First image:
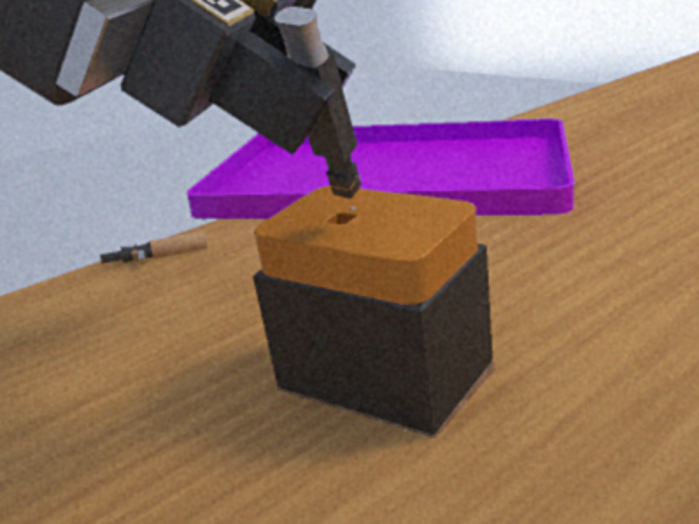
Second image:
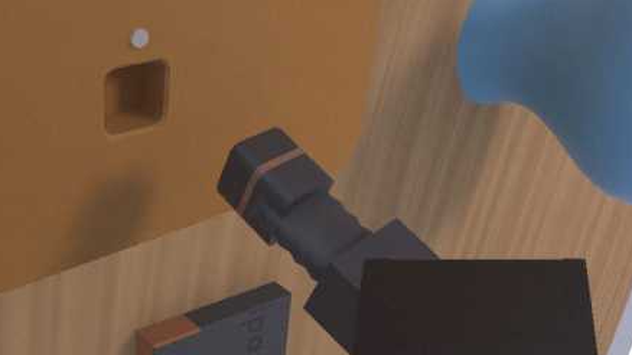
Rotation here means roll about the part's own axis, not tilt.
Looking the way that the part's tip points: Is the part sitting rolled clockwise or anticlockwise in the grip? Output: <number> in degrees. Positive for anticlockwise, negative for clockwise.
-20
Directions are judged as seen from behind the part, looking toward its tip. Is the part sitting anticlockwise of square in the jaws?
No
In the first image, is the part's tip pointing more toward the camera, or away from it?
Away
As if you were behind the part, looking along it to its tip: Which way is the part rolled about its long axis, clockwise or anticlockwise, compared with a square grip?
Clockwise
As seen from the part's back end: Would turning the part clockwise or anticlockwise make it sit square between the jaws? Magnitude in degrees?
Anticlockwise, 20°
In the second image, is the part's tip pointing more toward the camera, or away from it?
Away
